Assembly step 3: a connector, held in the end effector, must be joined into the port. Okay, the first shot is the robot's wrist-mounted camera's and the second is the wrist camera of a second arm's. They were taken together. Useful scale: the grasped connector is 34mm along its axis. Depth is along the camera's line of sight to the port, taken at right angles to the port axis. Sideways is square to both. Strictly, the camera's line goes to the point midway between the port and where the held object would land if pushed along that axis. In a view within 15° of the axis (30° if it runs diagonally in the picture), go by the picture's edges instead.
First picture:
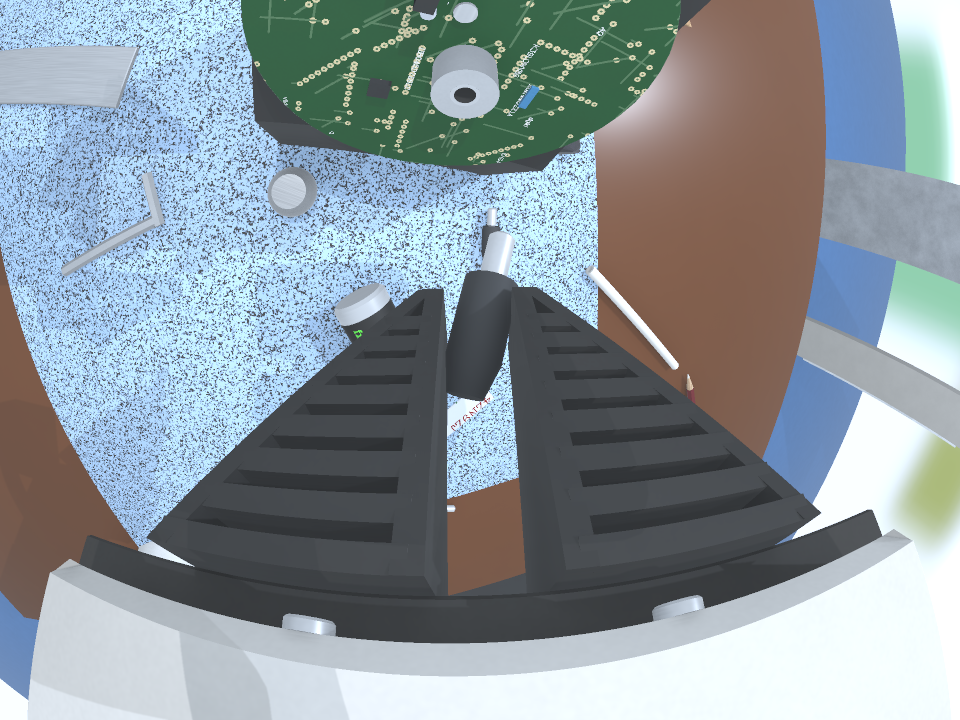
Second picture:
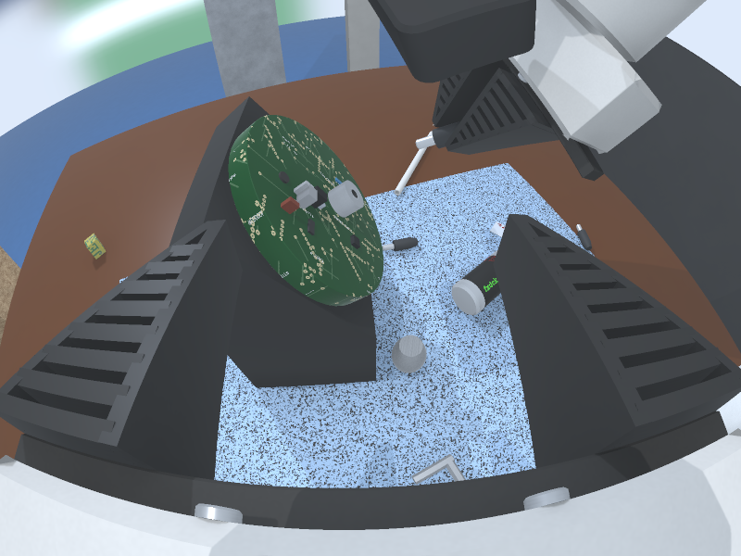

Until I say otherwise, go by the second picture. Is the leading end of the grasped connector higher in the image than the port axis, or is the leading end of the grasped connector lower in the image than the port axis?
Higher
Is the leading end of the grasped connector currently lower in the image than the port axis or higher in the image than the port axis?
Higher
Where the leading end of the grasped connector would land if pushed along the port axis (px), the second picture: [351, 183]
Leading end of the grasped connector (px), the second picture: [417, 144]
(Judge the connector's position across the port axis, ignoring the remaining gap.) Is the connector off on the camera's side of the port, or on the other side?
the other side
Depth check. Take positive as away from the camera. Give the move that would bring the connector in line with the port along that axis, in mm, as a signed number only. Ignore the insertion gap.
-4.7
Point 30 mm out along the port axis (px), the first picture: [466, 181]
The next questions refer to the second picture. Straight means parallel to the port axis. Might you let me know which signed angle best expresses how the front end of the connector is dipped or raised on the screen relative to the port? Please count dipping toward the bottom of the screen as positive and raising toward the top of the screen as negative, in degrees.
-12°
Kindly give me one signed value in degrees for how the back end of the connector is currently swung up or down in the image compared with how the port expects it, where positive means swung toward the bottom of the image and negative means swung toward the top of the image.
+12°
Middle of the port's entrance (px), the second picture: [354, 193]
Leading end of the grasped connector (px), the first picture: [502, 235]
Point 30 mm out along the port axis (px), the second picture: [399, 167]
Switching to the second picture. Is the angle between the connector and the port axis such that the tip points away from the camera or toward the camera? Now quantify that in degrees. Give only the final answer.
Away, 8°
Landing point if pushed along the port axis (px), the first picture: [493, 97]
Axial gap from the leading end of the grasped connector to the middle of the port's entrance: 43.7 mm
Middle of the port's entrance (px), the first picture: [465, 95]
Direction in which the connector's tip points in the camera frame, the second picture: [-0.86, 0.16, 0.48]
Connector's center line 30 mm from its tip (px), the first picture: [469, 376]
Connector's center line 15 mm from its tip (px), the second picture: [443, 137]
